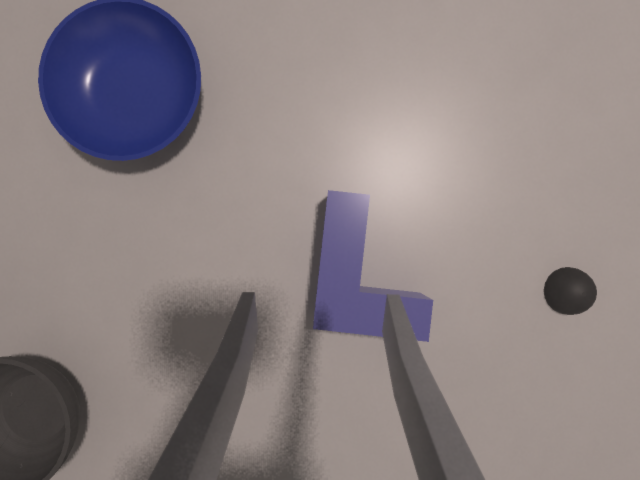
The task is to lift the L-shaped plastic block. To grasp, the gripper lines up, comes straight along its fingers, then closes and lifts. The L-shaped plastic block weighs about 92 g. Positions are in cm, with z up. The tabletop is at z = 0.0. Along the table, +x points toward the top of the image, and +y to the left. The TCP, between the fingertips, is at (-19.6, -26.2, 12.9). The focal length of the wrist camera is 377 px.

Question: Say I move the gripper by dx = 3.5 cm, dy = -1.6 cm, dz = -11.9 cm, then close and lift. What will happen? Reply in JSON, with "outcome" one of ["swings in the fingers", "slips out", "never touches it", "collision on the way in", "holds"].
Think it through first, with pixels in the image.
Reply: Open fingertips: (311, 223) and (377, 224)
Their height above the table: 1.0 cm
Way in: clear.
The fingers overlap it by 2.9 cm from their tips.
Width at the pads: 2.7 cm
Once gripped, the pads press on it head-on.
Weight: about 92 g
Center of mass: (357, 278)
The pads can hold that.
Answer: {"outcome": "holds"}
